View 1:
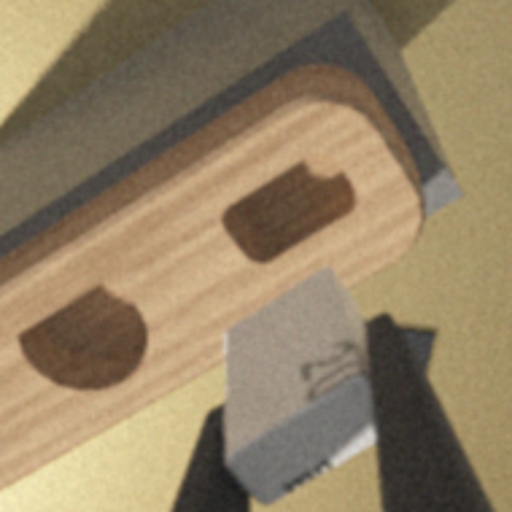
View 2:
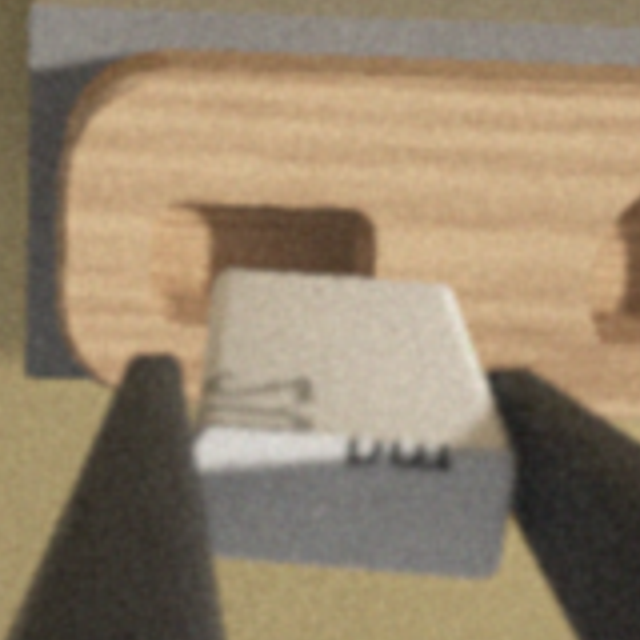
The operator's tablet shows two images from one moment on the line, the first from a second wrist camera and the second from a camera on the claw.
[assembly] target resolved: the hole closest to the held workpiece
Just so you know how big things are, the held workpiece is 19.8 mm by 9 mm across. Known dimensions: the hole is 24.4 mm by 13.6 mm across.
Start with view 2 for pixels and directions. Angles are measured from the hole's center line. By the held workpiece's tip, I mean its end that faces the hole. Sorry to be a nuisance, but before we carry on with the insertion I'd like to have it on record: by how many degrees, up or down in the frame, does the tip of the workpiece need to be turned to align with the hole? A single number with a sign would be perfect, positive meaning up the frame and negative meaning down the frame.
-2°
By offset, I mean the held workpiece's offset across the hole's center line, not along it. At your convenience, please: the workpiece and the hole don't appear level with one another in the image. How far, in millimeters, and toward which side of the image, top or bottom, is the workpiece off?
Toward the top, 3.2 mm
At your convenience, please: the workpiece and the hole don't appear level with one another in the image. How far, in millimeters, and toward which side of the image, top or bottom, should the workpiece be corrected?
Toward the bottom, 3.2 mm
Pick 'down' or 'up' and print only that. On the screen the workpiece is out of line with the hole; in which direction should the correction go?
down
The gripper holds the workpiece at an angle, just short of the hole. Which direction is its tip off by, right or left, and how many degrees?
Right, 6 degrees
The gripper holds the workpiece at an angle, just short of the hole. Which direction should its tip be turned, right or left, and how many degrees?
Left, 6 degrees
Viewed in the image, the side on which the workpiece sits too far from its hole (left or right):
Right
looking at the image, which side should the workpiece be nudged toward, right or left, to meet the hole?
left
